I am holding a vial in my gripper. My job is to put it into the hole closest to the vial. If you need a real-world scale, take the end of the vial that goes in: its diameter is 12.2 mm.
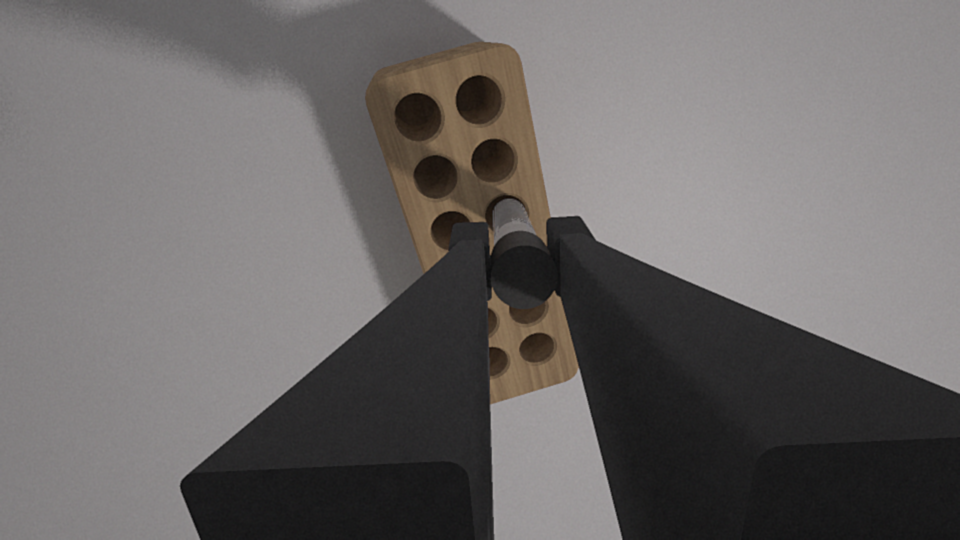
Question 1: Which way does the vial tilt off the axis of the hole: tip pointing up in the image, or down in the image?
Down
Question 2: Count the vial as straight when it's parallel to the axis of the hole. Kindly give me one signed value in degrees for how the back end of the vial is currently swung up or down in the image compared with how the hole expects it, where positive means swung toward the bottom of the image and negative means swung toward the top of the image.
-8.9°
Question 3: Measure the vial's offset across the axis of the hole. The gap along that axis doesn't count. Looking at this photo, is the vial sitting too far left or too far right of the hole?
It's sitting too far right.
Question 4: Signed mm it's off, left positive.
-1 mm
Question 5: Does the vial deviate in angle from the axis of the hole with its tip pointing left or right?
Right
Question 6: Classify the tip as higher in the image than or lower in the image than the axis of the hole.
Higher
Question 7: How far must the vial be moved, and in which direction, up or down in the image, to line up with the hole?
1 mm down
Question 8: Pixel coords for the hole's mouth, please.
(506, 216)
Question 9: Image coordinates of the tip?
(509, 215)
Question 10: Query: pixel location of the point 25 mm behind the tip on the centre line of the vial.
(512, 229)
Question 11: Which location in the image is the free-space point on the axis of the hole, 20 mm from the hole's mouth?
(518, 235)
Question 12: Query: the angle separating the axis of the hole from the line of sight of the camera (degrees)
22.8
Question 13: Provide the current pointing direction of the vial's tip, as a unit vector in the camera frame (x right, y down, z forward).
[0.01, -0.29, 0.96]
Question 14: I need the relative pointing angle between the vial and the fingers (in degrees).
5.5
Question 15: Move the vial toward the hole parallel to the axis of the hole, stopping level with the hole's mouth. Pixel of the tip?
(508, 213)
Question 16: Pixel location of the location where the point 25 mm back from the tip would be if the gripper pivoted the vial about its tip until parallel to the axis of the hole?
(525, 240)
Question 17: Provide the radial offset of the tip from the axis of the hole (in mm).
1
